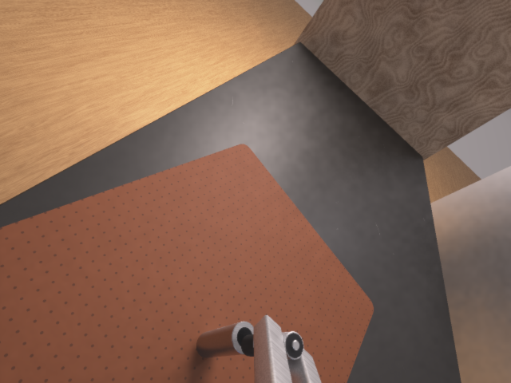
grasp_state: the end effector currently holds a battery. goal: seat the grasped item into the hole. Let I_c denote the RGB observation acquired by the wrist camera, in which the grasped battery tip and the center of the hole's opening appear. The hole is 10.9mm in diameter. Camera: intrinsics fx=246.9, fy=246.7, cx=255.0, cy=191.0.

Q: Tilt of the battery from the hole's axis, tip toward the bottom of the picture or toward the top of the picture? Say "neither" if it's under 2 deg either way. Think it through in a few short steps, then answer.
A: Tip at (249, 345)
30 mm back along its center line: (277, 345)
If it were straight, that would be at (279, 341)
The difference has a component of 3.7 px toward the bottom of the picture
At about 2.44 px/mm, that's 3.7 / 2.44 = 1.5 mm
Its rear end leans asin(1.5 / 30) = 3° that way, so its tip points toward the top of the picture
Final answer: up
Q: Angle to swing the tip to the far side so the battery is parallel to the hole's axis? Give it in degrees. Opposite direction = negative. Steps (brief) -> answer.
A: Tip at (249, 345)
30 mm back along its center line: (277, 345)
If it were straight, that would be at (279, 341)
The difference has a component of 2.7 px to the near side
At about 1.69 px/mm, that's 2.7 / 1.69 = 1.6 mm
Its rear end leans asin(1.6 / 30) = 3° that way, so its tip points to the far side
Final answer: -3
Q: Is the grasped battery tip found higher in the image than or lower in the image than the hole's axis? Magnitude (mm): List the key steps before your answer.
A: Tip at (249, 345), hole at (244, 337)
Gap along the axis ≈ 7.7 mm
Pushed straight in, it lands at (242, 346)
Its miss has a component of 8.5 px toward the bottom of the picture
Scale that way ≈ 1.94 px/mm
Offset = 8.5 / 1.94 = 4.4 mm
Final answer: lower, 4.4 mm
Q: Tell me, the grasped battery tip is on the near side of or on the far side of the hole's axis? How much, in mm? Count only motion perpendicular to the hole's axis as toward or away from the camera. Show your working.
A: Tip at (249, 345), hole at (244, 337)
Gap along the axis ≈ 7.7 mm
Pushed straight in, it lands at (242, 346)
Its miss has a component of 3.2 px to the near side
Scale that way ≈ 1.47 px/mm
Offset = 3.2 / 1.47 = 2.2 mm
Final answer: near side, 2.2 mm
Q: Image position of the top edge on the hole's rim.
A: (243, 327)
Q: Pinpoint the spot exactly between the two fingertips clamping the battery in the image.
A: (282, 341)
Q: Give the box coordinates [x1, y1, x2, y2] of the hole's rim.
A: [236, 327, 252, 347]
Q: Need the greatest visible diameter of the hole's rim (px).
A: 21 px
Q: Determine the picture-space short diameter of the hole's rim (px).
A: 16 px
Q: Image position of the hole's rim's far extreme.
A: (252, 336)
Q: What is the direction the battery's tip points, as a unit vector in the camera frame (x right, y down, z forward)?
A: [-0.47, 0.47, 0.75]
